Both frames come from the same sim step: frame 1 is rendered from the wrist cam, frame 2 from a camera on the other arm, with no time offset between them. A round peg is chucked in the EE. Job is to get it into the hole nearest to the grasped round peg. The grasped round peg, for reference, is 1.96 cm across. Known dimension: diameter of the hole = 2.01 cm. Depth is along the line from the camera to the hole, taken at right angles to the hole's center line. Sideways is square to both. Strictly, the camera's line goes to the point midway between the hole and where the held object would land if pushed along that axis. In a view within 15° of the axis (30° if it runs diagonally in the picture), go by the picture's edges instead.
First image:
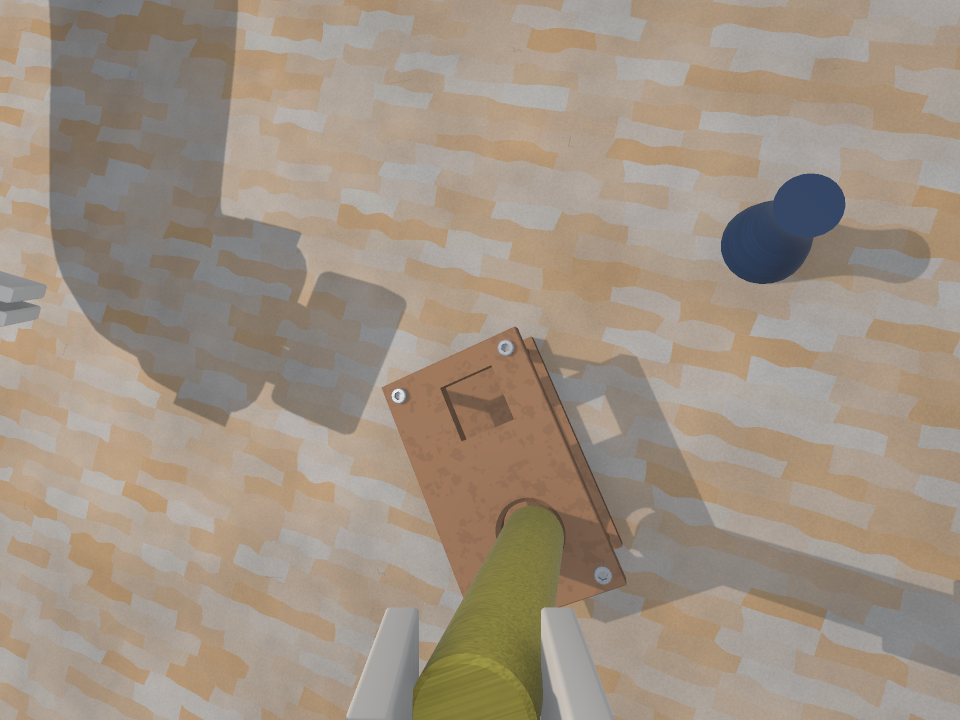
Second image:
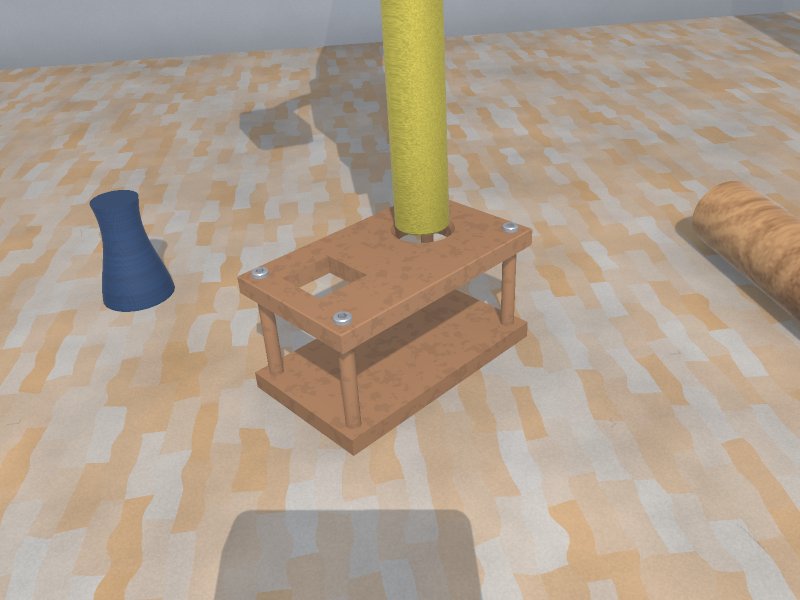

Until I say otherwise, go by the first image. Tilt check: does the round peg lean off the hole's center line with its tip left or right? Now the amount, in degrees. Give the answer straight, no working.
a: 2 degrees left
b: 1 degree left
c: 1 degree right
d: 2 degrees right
a
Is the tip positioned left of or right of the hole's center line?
right
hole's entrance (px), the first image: x=530, y=533
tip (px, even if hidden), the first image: x=533, y=535
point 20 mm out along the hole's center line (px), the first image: x=520, y=552
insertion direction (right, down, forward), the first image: [0.23, 0.04, 0.97]
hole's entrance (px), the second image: x=422, y=228
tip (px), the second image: x=422, y=225
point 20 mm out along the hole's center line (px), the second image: x=420, y=175
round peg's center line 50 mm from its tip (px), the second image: x=415, y=84
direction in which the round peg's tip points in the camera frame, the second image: [0.06, 0.87, 0.49]
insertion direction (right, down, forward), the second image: [0.05, 0.85, 0.52]
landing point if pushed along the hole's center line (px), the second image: x=422, y=226
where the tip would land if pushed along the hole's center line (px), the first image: x=533, y=534
